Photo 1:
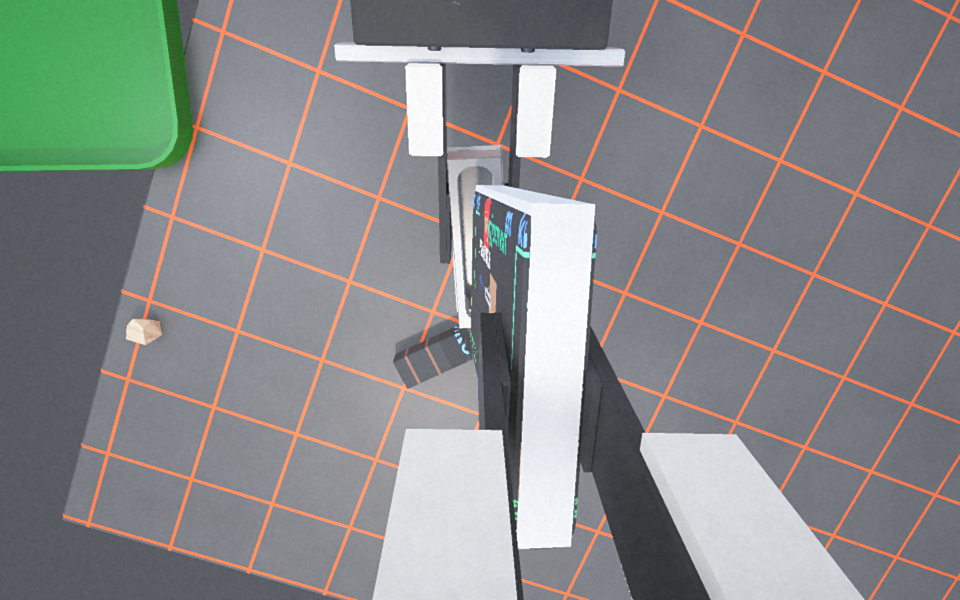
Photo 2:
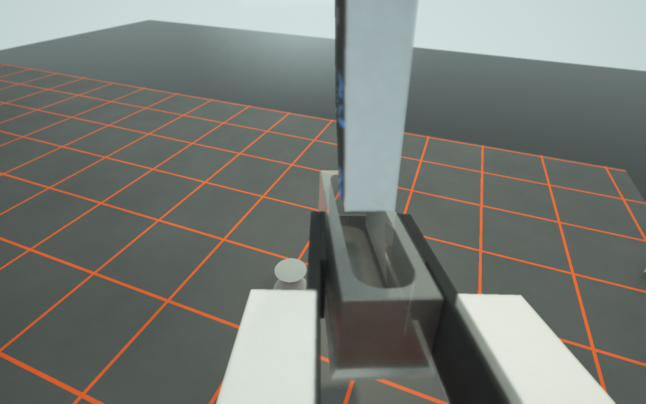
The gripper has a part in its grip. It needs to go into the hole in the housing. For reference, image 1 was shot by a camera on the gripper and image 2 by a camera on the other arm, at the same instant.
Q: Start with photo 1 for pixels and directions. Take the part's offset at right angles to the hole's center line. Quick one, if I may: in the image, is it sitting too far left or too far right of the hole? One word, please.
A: right
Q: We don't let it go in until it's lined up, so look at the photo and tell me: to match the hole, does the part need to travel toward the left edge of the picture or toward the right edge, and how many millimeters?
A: Toward the left edge, 2.6 mm
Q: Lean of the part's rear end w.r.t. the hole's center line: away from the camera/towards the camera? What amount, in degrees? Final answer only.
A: 10° towards
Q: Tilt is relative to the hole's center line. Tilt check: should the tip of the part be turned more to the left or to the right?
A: right
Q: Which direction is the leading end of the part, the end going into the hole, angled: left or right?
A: left
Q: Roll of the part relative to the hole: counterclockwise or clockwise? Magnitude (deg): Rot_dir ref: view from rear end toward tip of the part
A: 5° clockwise
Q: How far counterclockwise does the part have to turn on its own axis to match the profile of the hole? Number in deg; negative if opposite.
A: 5
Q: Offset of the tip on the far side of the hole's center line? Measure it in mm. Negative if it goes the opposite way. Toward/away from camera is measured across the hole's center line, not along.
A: 2.7
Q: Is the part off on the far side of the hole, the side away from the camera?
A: Yes
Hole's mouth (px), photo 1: [478, 248]
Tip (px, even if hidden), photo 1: [487, 272]
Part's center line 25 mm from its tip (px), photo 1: [494, 286]
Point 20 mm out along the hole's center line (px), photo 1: [479, 264]
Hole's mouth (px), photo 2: [362, 214]
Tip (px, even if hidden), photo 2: [358, 140]
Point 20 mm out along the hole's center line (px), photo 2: [368, 152]
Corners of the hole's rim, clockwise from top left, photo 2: [328, 173], [366, 173], [423, 287], [355, 288]
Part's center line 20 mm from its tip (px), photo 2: [361, 69]
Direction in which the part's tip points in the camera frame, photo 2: [0.03, 0.82, 0.57]
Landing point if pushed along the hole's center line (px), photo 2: [353, 210]
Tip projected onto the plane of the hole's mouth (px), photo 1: [485, 253]
